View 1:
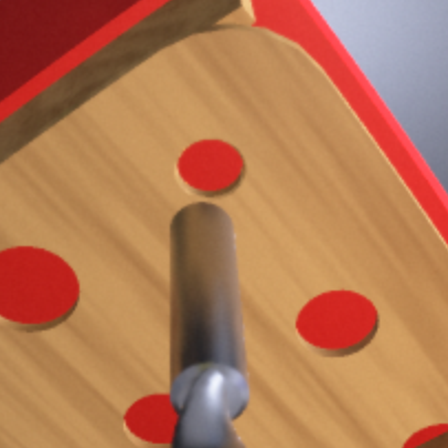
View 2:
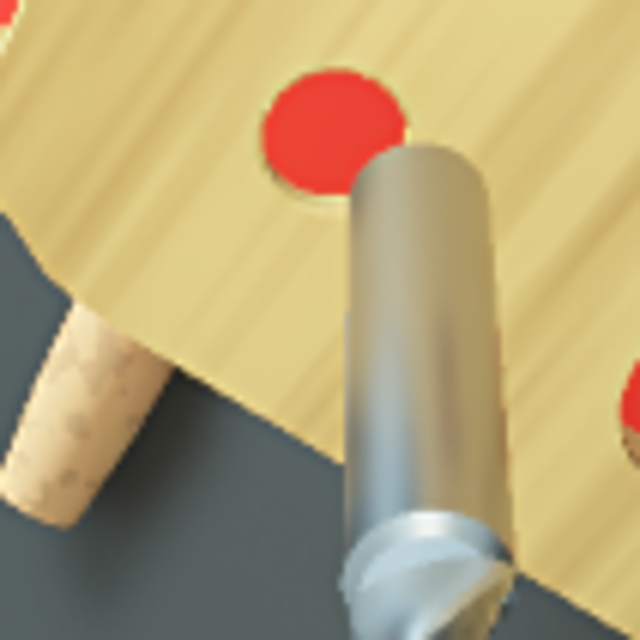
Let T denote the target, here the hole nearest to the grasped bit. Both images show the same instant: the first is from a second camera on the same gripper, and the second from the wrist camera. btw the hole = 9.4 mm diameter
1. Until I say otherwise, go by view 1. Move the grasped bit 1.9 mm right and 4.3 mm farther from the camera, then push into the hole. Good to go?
No. That move goes the wrong way. Swing the grasped bit's back end 4.0 deg farther from the camera, pivoting on its leading end. Shift the grasped bit 1.9 mm right and 4.3 mm closer to the camera. Then slide it straight in.
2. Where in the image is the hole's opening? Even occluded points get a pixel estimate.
(210, 169)
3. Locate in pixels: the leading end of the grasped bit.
(201, 227)
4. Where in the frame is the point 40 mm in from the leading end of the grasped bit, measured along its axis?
(210, 403)
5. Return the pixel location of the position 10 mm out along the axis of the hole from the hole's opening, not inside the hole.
(213, 206)
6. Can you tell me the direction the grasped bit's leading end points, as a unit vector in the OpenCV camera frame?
[0.03, -0.65, 0.76]
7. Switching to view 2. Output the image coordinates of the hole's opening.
(335, 143)
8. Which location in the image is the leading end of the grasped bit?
(418, 201)
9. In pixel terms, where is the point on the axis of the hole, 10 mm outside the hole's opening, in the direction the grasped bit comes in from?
(343, 215)
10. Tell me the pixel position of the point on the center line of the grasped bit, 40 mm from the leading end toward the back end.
(430, 600)
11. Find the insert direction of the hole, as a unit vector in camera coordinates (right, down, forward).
[-0.03, -0.63, 0.78]
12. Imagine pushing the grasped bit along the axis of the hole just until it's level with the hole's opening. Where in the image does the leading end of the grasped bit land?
(408, 142)
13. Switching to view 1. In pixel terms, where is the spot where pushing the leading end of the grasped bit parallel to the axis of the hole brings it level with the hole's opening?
(199, 196)
